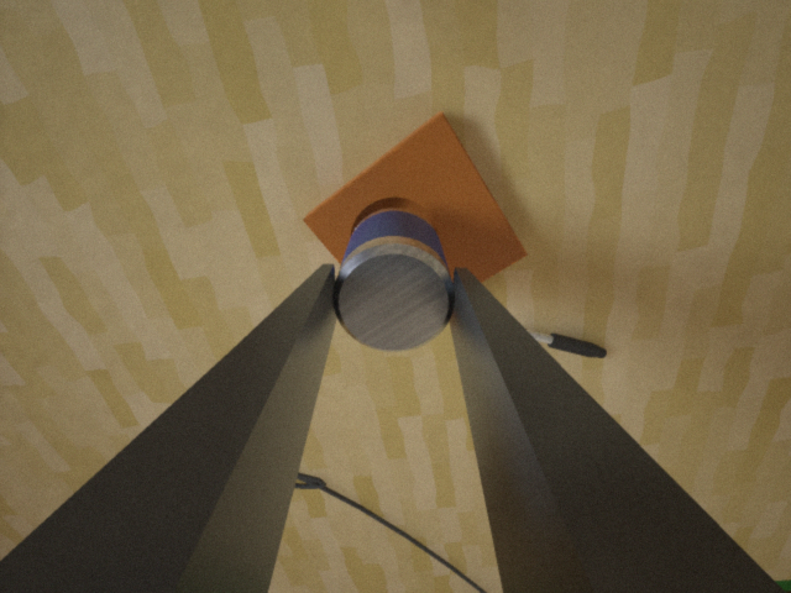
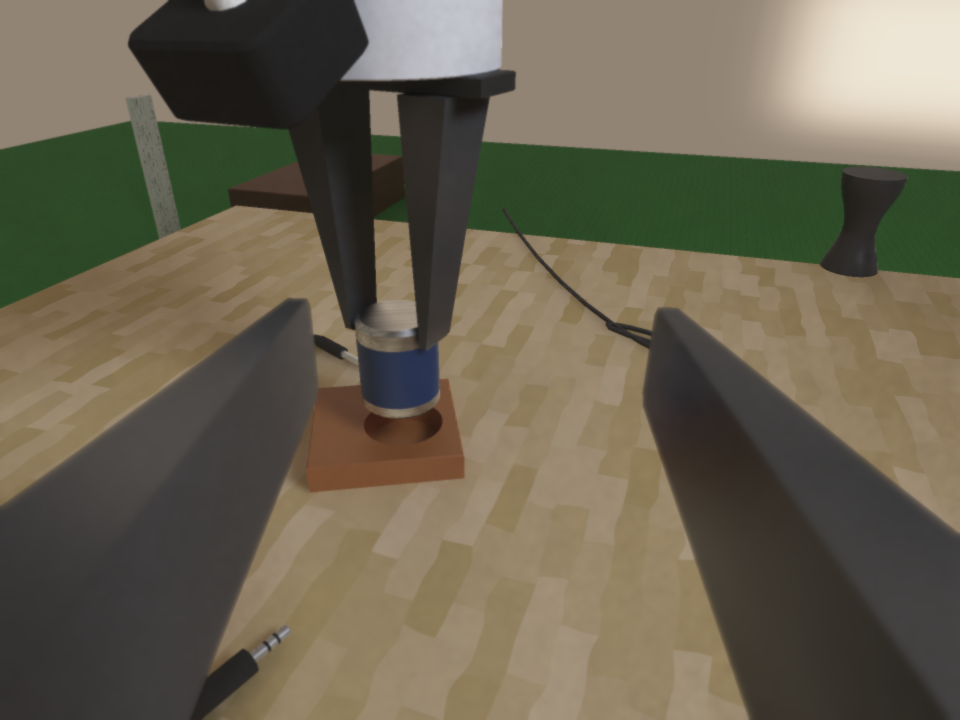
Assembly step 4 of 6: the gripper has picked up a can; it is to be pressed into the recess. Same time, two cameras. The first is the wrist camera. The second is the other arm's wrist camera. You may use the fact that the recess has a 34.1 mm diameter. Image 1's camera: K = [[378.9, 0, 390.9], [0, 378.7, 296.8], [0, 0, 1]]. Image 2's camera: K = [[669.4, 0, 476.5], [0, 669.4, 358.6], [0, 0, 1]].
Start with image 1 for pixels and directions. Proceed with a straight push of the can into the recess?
Yes. It's lined up and straight, so guide it straight in.
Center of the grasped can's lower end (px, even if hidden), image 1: (394, 252)
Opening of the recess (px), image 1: (394, 241)
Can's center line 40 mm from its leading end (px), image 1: (393, 305)
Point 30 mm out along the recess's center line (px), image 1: (393, 273)
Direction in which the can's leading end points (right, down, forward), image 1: [0.02, -0.46, 0.89]
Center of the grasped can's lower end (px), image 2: (401, 400)
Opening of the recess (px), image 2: (403, 422)
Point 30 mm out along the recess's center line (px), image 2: (399, 361)
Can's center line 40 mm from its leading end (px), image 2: (396, 314)
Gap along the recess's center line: 0.0113 m
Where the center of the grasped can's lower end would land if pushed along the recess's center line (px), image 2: (402, 422)
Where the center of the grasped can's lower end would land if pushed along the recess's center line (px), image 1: (394, 241)
